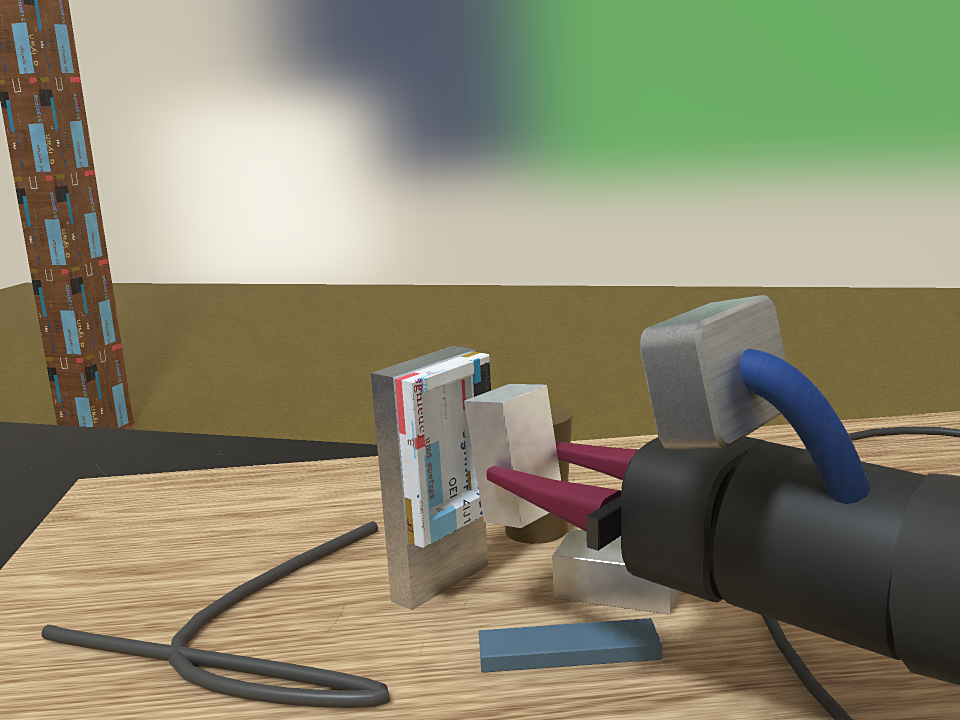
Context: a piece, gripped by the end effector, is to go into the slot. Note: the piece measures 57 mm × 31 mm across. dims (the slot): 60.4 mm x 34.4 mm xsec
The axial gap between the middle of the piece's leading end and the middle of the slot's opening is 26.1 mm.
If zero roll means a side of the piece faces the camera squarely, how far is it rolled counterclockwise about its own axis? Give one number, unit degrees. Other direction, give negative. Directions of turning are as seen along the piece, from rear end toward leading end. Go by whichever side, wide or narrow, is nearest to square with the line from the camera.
21
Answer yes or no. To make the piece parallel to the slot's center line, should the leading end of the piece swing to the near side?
Yes
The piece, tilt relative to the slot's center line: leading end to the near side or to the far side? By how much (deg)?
Far side, 5 degrees
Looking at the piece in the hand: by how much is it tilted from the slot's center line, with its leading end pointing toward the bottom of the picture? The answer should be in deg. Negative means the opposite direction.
6
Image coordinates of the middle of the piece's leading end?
(496, 452)
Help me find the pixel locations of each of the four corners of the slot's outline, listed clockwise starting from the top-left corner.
(424, 395), (473, 376), (480, 493), (433, 517)
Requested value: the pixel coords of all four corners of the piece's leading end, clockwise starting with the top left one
(463, 400), (509, 383), (527, 499), (483, 522)
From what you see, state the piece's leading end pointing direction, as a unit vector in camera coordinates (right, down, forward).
[-0.72, 0.00, 0.69]
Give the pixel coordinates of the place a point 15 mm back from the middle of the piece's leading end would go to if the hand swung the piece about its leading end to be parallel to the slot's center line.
(521, 458)
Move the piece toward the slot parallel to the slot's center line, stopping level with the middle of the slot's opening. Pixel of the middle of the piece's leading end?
(454, 441)
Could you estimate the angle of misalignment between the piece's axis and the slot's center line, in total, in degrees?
8 degrees
